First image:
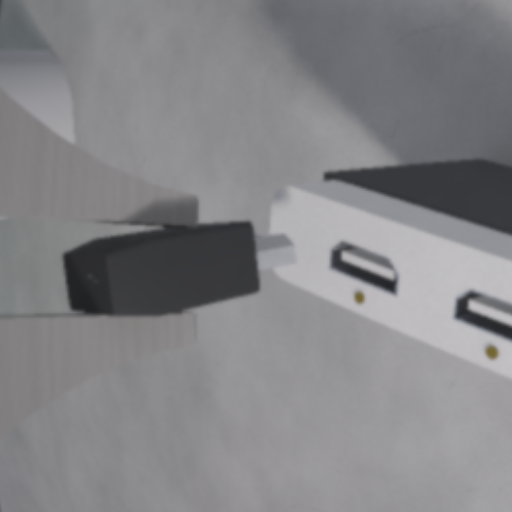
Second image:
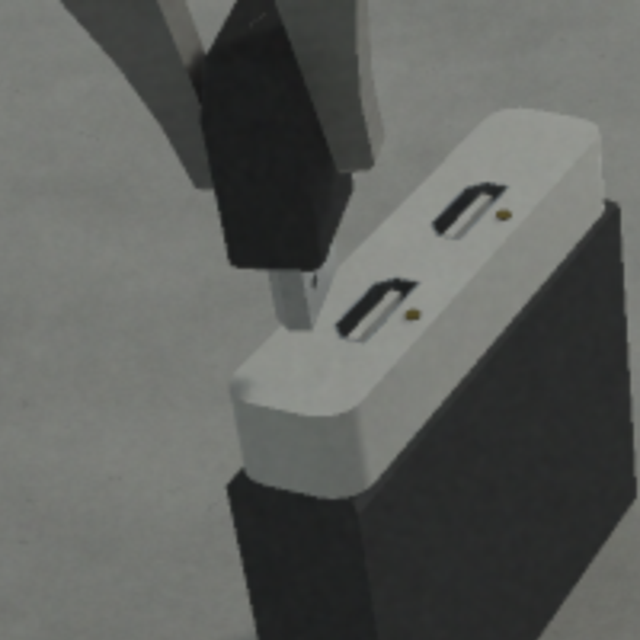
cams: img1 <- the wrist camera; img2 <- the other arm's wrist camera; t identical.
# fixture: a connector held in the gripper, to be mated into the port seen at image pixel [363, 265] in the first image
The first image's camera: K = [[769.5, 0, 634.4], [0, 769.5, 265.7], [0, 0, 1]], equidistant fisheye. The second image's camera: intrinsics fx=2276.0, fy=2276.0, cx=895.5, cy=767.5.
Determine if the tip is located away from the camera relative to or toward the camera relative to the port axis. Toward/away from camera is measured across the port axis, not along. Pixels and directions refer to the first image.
away
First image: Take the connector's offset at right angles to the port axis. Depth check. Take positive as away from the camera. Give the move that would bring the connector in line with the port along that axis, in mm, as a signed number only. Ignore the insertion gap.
-11.8
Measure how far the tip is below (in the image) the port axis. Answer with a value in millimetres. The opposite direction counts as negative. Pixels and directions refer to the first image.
-5.7
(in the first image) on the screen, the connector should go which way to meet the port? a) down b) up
a
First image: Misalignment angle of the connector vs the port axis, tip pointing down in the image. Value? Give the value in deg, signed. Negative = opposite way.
0.5
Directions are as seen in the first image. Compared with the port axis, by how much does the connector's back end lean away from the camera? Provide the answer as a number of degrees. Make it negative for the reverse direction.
0.5
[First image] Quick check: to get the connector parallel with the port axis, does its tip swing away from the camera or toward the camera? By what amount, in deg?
away, 0.5 degrees
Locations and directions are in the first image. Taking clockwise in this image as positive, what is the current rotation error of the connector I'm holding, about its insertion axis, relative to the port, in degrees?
-16.1°
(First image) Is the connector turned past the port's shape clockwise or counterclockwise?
counterclockwise
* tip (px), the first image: (268, 248)
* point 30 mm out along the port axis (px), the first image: (206, 304)
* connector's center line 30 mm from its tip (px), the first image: (101, 280)
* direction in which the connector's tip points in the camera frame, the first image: [0.41, -0.15, 0.90]
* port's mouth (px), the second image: (373, 308)
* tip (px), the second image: (306, 299)
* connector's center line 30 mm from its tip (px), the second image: (261, 52)
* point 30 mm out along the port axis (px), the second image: (339, 75)
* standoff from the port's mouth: 8.6 mm
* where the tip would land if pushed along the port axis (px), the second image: (317, 363)
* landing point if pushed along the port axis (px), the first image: (307, 240)
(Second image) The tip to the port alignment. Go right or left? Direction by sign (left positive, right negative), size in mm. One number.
-7.5
